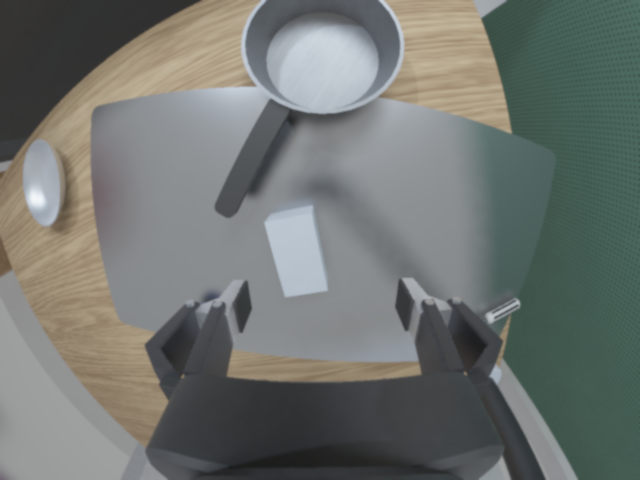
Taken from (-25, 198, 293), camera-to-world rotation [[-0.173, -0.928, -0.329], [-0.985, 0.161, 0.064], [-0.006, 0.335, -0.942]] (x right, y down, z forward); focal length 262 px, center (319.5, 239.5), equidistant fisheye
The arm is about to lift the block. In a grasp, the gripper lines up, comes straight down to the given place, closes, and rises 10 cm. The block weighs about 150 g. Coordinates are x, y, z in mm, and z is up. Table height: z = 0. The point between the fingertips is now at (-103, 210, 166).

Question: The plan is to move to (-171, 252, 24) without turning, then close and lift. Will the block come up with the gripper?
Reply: Yes.

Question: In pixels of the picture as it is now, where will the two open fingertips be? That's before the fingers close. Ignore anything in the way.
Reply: (262, 285) and (333, 285)

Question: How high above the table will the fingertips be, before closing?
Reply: 24 mm

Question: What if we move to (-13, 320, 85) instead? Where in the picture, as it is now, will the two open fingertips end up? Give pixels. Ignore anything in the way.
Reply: (143, 174) and (224, 164)

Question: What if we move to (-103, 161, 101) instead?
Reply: (330, 242) and (432, 241)

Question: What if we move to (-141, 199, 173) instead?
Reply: (282, 349) and (417, 344)

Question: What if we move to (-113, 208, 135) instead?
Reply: (268, 283) and (389, 282)
